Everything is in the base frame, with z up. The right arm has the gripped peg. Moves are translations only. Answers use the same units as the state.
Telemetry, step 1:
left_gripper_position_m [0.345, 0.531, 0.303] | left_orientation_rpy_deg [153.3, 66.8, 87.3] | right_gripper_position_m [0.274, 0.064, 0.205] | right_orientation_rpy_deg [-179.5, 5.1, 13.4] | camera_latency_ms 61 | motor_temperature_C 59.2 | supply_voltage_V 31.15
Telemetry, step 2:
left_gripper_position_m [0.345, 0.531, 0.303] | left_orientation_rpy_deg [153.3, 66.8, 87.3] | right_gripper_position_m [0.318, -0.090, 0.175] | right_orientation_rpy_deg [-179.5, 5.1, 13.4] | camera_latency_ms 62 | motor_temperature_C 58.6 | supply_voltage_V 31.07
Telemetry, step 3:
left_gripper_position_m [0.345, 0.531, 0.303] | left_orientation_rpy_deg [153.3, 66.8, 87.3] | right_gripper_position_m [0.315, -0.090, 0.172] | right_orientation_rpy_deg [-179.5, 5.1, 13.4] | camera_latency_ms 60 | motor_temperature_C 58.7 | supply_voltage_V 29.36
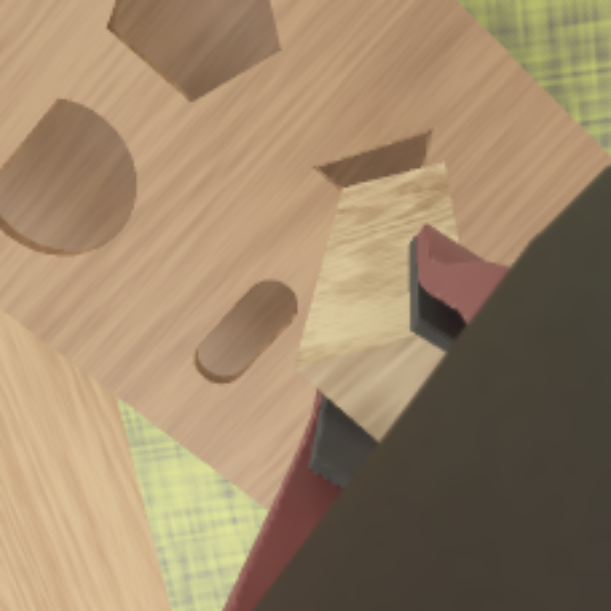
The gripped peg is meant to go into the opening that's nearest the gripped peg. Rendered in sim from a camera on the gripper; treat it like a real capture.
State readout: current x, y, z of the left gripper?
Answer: [0.345, 0.531, 0.303]

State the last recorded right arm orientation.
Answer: [-179.5, 5.1, 13.4]

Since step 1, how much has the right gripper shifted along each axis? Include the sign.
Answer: [0.041, -0.154, -0.033]

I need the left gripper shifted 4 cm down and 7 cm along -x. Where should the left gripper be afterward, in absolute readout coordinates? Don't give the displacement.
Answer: [0.275, 0.531, 0.263]
